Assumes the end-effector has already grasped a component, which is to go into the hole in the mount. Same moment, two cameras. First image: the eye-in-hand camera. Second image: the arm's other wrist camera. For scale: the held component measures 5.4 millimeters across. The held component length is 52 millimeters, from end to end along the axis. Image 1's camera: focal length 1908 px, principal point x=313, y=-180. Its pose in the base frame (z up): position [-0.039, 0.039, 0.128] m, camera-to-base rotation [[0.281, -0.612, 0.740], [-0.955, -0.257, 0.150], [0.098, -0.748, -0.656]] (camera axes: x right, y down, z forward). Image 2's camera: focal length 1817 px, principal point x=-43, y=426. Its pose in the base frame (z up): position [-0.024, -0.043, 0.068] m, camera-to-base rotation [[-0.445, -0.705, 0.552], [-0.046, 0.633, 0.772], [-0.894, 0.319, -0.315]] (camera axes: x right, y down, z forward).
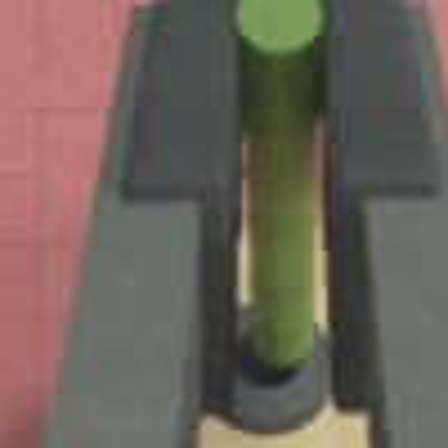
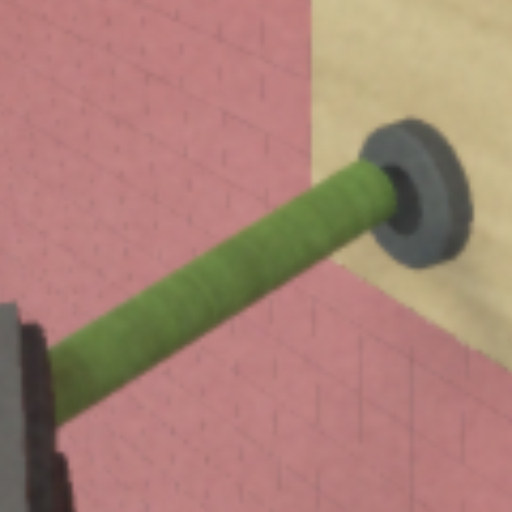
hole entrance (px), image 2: x=397, y=199
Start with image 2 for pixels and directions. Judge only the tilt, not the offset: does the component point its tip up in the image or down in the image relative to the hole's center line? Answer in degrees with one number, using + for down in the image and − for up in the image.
-10.7
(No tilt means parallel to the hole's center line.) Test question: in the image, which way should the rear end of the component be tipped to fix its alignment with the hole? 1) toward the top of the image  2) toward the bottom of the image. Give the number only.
1
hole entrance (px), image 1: x=266, y=357
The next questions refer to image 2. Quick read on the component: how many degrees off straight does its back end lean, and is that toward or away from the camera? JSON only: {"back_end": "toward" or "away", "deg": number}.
{"back_end": "toward", "deg": 6.5}
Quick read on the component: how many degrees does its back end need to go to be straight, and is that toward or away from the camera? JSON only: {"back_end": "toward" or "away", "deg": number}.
{"back_end": "away", "deg": 6.5}
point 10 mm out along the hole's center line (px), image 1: x=276, y=289
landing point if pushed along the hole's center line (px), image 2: x=393, y=183
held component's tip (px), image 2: x=369, y=190
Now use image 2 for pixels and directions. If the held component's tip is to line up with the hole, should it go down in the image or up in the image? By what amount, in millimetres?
down, 1 mm
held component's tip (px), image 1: x=282, y=336
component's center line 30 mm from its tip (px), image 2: x=85, y=367
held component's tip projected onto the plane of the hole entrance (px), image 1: x=280, y=351
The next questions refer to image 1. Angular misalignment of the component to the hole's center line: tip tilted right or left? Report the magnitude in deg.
right, 3.7°
